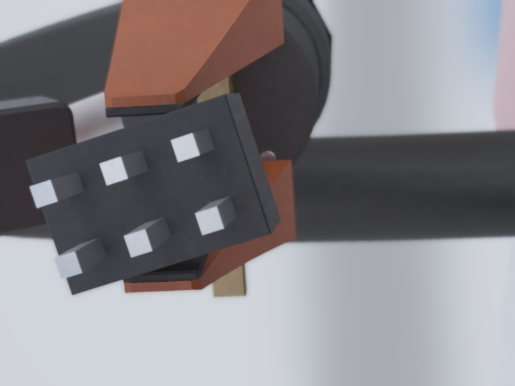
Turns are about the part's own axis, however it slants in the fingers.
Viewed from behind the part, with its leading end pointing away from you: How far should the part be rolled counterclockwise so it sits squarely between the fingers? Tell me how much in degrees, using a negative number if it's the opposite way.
+15
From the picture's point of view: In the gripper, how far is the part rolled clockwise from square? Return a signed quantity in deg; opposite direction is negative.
-15
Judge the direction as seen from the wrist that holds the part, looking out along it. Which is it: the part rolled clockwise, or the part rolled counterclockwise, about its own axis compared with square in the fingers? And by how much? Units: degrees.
clockwise, 15°
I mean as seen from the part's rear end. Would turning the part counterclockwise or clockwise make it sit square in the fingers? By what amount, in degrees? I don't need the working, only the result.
counterclockwise, 15°
